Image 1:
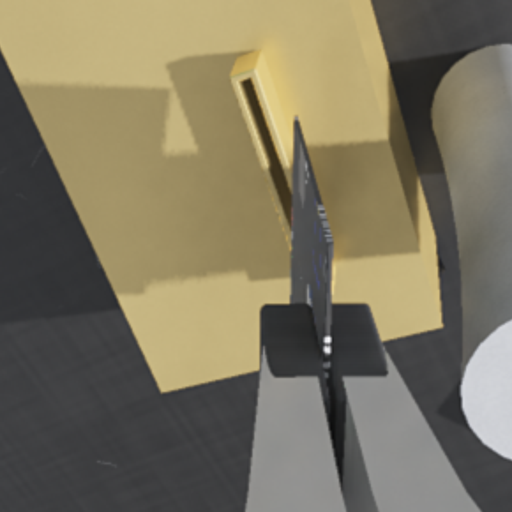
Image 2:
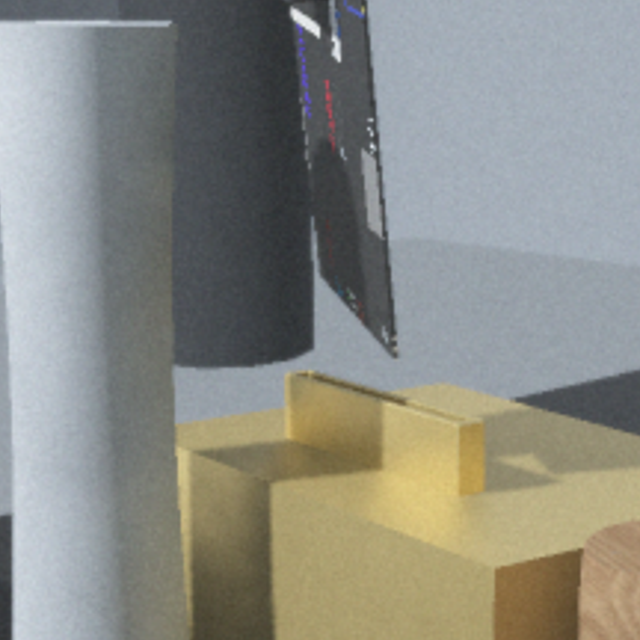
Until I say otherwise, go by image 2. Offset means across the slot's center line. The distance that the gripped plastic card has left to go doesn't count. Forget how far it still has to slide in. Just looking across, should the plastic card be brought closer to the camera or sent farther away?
closer

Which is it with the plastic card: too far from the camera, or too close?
Too far from the camera, 3 mm.

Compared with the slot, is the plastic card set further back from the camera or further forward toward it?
Further back

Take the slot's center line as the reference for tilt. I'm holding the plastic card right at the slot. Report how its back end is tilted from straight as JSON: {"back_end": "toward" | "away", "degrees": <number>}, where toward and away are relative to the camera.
{"back_end": "toward", "degrees": 10.1}

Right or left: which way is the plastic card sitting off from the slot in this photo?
left

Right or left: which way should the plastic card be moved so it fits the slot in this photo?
right

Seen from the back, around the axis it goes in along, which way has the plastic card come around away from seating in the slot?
Clockwise

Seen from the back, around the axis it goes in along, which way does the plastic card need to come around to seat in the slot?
Counterclockwise

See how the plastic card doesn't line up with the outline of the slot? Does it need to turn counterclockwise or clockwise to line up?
counterclockwise

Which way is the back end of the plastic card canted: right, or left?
It's canted left.

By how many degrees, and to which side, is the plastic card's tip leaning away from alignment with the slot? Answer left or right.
4.7 degrees, right

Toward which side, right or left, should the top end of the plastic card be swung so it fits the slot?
right
